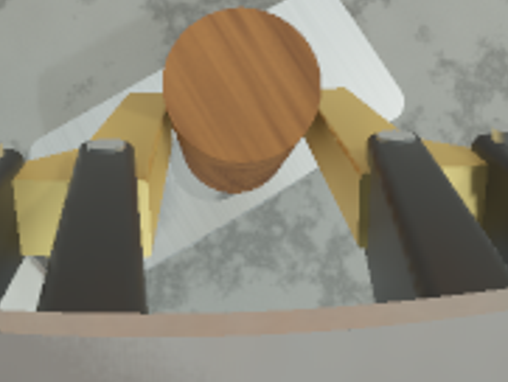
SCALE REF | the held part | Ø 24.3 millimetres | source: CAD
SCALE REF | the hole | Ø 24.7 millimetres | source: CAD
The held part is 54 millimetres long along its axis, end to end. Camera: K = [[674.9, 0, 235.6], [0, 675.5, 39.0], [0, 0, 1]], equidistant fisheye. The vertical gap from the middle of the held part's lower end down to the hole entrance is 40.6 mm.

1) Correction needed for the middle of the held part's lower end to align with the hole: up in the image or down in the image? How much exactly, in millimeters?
Up, 1.4 mm
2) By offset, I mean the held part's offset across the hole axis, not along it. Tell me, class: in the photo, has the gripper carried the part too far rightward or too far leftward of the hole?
It has carried it too far rightward.
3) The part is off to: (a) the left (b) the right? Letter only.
b
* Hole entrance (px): (212, 158)
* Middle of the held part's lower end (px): (234, 140)
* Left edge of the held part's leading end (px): (181, 140)
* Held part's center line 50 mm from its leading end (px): (241, 88)
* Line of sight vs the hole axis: 8°
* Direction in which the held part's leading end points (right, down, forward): [-0.03, 0.31, 0.95]
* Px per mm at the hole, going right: 3.5
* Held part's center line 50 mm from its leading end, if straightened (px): (241, 88)
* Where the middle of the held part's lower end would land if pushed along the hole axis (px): (231, 163)
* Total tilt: 0°
